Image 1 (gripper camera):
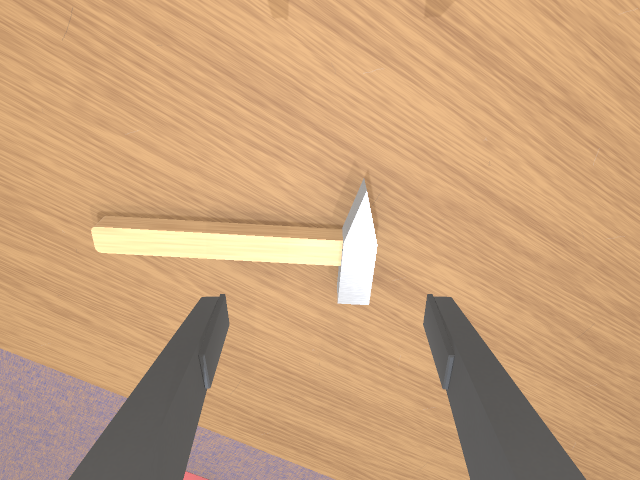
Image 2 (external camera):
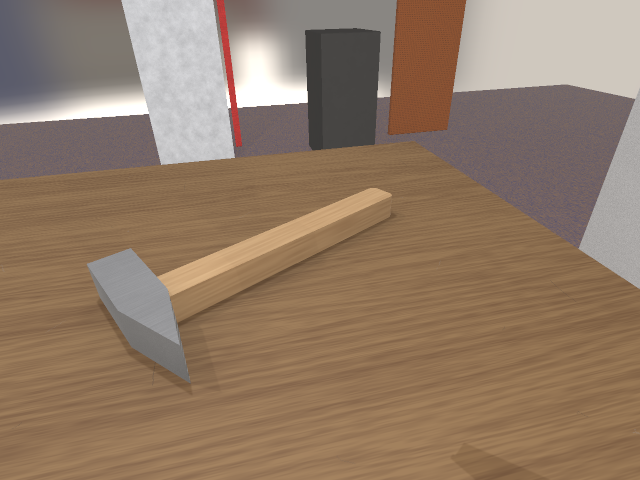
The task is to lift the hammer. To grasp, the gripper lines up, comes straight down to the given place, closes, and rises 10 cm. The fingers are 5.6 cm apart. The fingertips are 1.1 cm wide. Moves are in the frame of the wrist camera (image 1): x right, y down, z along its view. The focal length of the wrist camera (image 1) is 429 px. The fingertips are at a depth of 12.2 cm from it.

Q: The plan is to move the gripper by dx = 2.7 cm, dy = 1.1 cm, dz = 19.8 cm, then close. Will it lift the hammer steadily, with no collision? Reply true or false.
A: true

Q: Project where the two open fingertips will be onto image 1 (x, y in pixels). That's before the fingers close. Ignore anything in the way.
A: (321, 281) and (396, 281)

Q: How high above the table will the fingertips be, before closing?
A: 1.3 cm
